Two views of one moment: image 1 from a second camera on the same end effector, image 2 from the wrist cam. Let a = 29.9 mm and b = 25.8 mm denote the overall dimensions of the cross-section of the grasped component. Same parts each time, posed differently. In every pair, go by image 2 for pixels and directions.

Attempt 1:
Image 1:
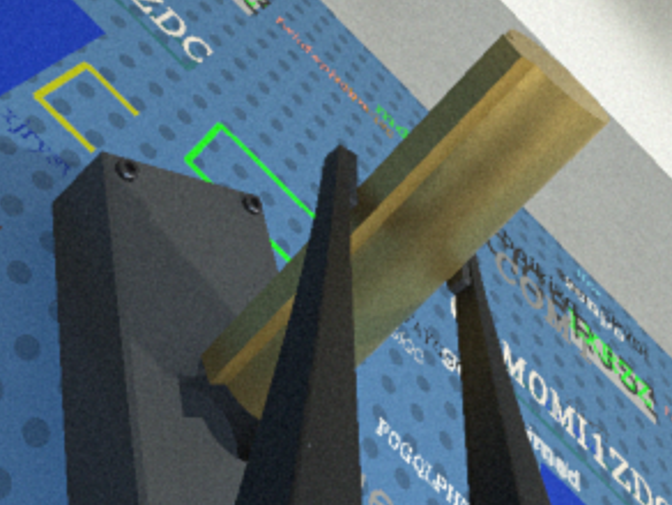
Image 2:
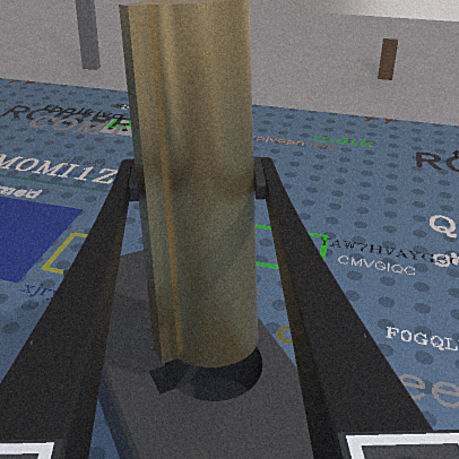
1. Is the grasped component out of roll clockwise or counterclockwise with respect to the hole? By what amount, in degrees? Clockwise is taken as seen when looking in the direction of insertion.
Counterclockwise, 1.2°
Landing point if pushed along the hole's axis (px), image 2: (213, 352)
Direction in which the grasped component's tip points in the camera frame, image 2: [0.05, 0.93, 0.36]

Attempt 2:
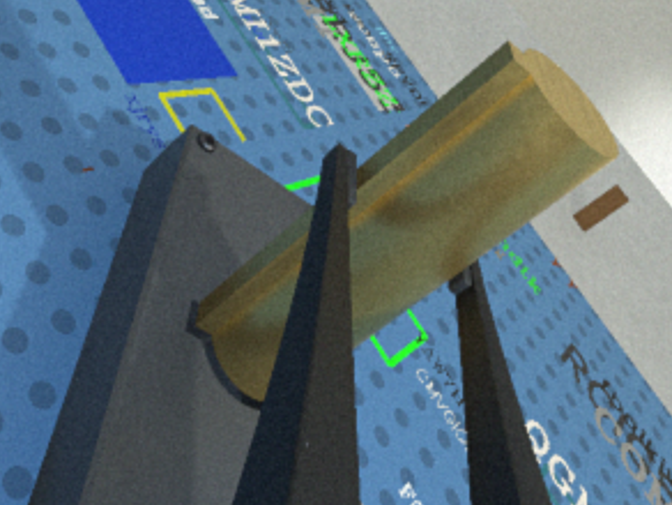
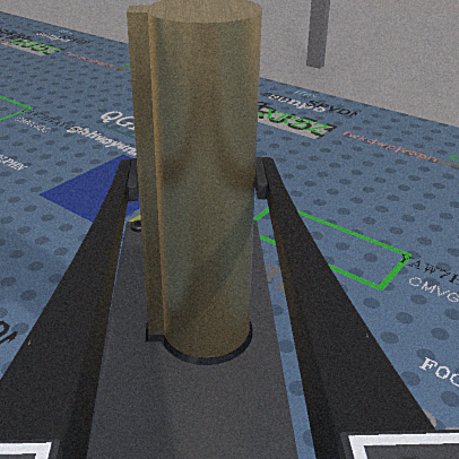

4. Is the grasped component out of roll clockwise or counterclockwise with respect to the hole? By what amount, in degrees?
0.0°
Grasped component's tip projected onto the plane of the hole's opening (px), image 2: (206, 330)
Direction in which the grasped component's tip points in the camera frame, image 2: [0.00, 0.87, 0.49]

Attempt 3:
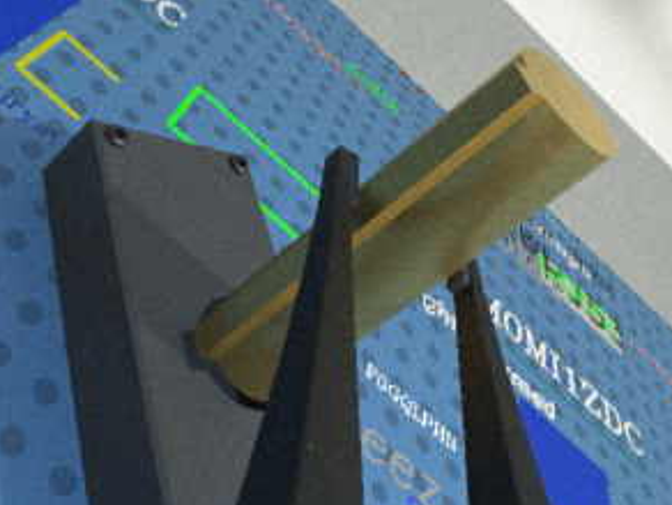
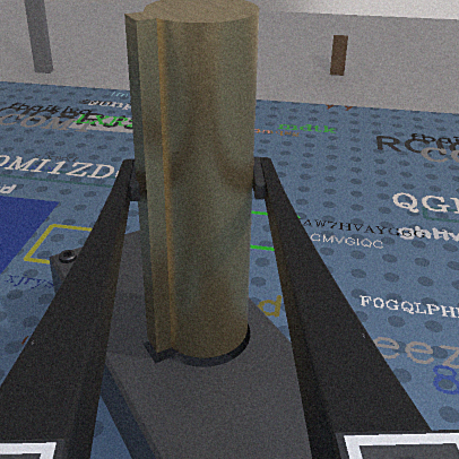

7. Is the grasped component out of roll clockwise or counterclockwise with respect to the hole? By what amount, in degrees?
Clockwise, 0.7°
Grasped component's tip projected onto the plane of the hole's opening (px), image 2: (204, 332)
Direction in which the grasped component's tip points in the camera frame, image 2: [0.00, 0.87, 0.49]

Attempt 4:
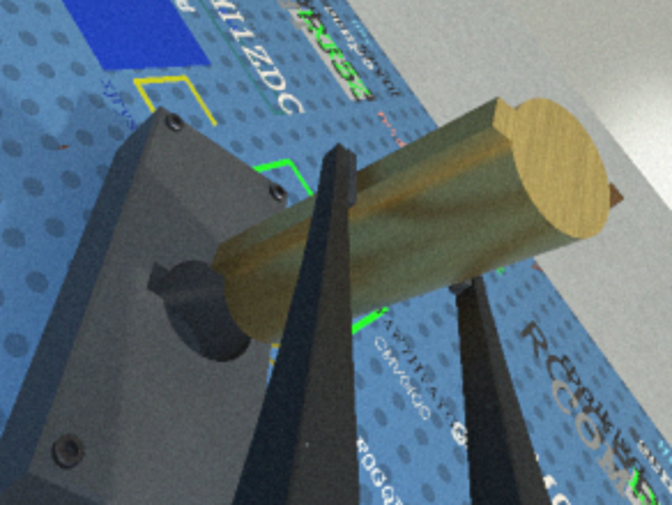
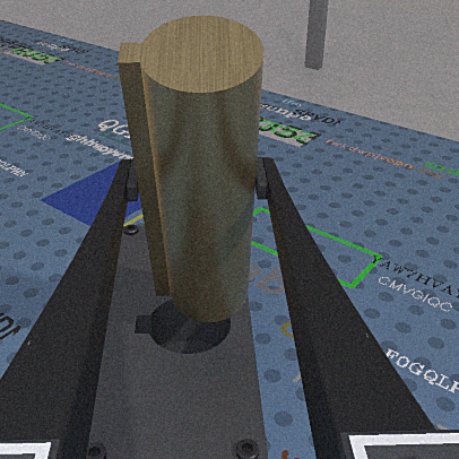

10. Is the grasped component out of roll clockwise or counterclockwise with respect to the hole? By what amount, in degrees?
Clockwise, 1.6°
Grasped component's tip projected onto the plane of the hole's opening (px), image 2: (209, 323)
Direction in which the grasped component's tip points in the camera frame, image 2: [0.01, 0.65, 0.76]

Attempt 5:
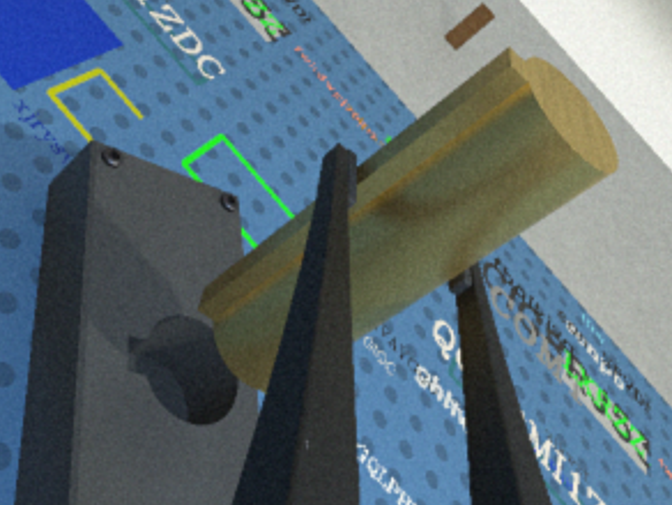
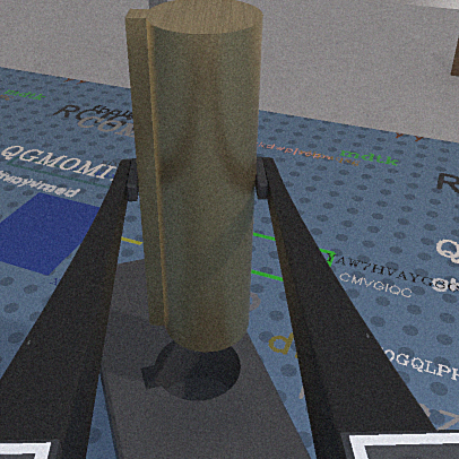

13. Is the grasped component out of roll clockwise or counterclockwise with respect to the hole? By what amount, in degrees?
Clockwise, 20.2°
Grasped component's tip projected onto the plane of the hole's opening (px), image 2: (207, 370)
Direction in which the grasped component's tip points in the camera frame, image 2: [0.00, 0.84, 0.54]

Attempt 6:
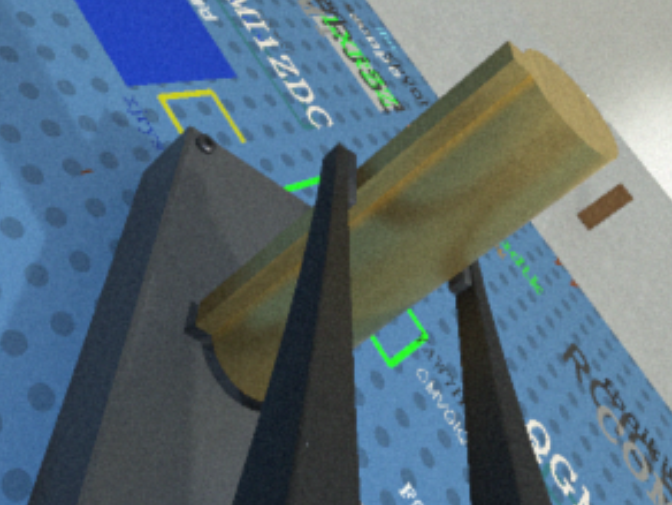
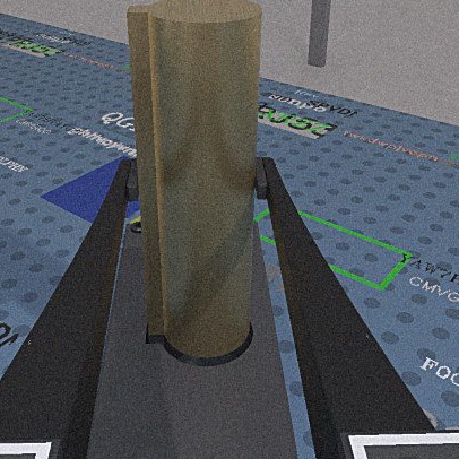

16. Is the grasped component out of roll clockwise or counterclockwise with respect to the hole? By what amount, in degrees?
0.0°
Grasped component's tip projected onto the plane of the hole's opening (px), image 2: (206, 331)
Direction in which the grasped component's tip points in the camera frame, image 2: [0.00, 0.87, 0.49]
